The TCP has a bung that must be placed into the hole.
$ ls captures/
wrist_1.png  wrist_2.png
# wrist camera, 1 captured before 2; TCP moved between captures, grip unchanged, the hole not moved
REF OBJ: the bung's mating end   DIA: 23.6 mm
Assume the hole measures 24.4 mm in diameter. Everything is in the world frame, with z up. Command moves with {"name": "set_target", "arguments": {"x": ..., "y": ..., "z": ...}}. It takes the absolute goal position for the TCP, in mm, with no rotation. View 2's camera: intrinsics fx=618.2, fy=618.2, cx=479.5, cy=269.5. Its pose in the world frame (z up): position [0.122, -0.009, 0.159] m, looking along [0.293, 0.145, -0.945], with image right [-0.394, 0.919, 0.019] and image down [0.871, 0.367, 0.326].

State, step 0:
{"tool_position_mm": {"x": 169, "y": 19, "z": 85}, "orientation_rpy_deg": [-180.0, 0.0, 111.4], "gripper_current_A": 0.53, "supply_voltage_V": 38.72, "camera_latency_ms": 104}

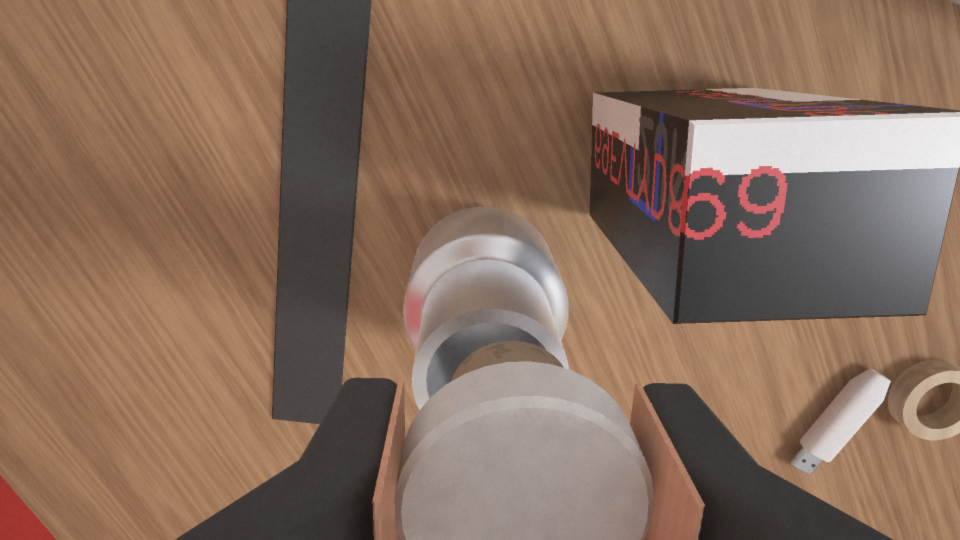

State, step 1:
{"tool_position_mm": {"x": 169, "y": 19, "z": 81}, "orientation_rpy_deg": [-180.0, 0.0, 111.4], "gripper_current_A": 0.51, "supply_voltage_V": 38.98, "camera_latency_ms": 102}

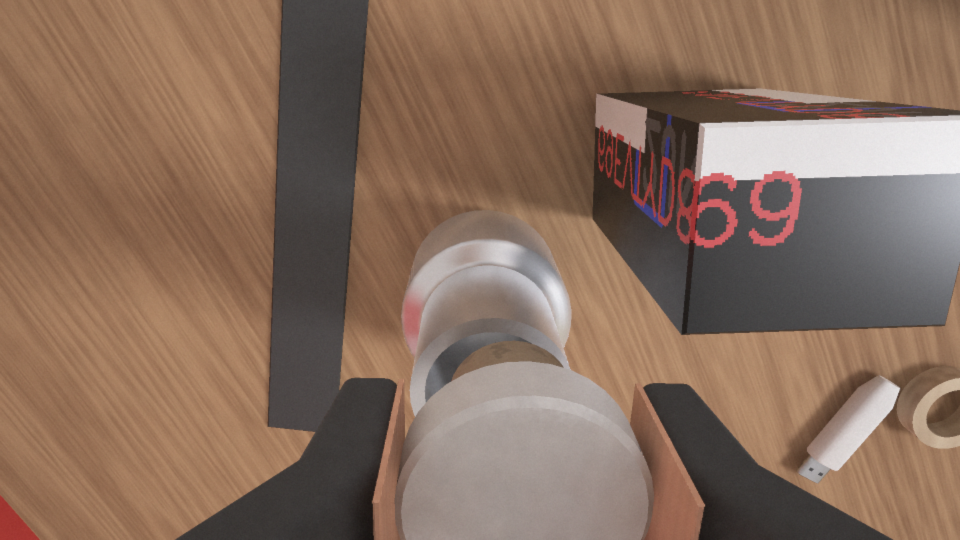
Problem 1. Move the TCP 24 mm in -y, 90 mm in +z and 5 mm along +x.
{"name": "set_target", "arguments": {"x": 174, "y": -5, "z": 171}}
